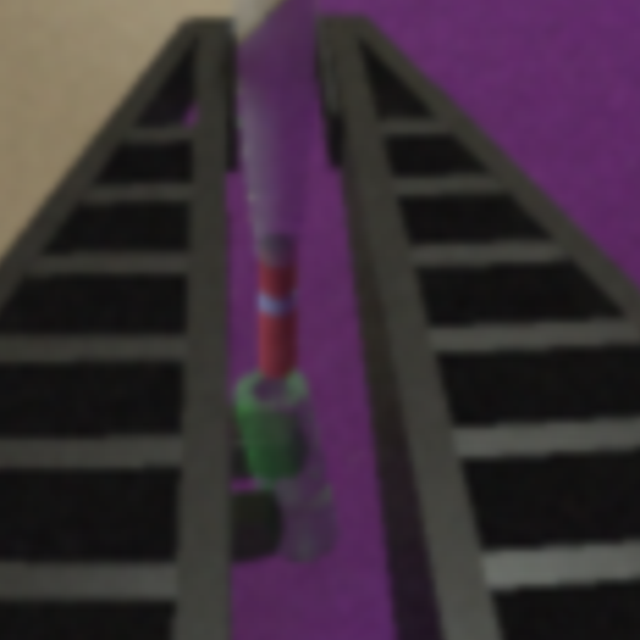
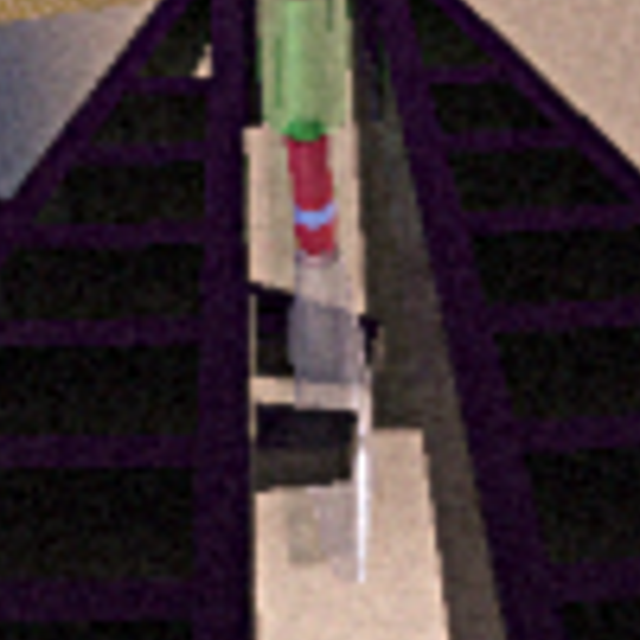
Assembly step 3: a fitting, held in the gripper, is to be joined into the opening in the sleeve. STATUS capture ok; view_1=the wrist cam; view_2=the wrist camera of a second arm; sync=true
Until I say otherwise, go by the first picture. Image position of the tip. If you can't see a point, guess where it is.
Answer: [278, 369]

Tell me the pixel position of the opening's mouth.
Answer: [269, 386]

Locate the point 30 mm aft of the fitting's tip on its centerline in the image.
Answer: [276, 111]

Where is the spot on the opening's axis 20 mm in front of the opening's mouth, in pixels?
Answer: [232, 229]

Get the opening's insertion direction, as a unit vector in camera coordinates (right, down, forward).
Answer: [0.22, 0.90, 0.37]

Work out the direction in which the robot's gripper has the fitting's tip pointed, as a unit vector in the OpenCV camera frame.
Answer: [0.04, 0.93, 0.36]

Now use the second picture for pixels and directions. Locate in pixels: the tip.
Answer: [306, 130]

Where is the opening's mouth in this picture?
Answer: [305, 116]

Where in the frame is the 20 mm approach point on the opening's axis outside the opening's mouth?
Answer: [307, 301]

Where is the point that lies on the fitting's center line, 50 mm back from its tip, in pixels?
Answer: [340, 482]

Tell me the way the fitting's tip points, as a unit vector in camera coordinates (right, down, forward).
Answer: [-0.11, -0.82, -0.56]

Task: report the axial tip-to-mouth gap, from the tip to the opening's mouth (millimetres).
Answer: 2.2 mm

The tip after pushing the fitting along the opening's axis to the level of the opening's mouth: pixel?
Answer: [305, 108]

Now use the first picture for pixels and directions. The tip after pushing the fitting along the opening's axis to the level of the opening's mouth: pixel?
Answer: [282, 385]

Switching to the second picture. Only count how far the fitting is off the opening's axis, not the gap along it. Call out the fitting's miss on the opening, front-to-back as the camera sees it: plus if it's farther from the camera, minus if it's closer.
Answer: +1.4 mm

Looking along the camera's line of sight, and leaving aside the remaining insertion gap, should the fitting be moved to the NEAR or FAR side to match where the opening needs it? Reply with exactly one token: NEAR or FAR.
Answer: NEAR

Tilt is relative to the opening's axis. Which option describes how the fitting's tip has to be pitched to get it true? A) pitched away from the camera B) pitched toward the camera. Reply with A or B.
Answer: A

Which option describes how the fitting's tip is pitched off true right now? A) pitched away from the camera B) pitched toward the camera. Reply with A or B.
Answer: B

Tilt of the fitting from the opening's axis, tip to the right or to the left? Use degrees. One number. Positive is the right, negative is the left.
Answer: -4

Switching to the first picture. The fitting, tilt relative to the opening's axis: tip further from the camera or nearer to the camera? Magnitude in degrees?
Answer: 0°

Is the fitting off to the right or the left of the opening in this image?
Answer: The right

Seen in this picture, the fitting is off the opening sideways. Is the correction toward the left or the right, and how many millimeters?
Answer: Toward the left, 1.3 mm
